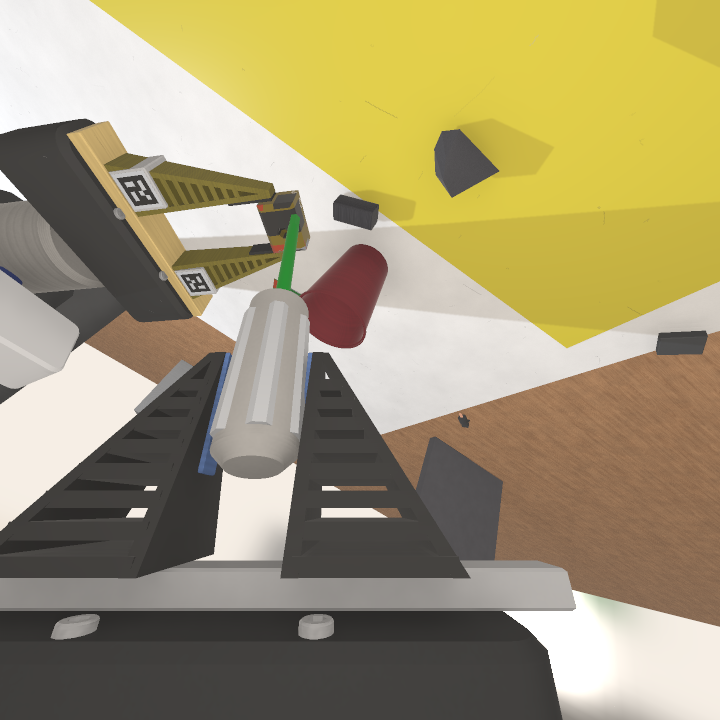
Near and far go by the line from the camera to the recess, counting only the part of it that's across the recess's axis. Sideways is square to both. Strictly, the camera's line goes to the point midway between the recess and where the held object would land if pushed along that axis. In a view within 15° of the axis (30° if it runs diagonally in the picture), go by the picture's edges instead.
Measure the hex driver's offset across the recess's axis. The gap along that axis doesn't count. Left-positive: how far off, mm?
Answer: -2 mm
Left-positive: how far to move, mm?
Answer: 2 mm
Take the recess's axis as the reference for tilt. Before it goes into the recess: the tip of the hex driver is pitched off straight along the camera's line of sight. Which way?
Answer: Away from the lens
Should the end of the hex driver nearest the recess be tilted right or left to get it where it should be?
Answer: right
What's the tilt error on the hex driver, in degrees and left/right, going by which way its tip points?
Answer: 5° left
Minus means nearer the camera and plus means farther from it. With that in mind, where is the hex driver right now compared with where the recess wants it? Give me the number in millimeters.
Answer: -10 mm
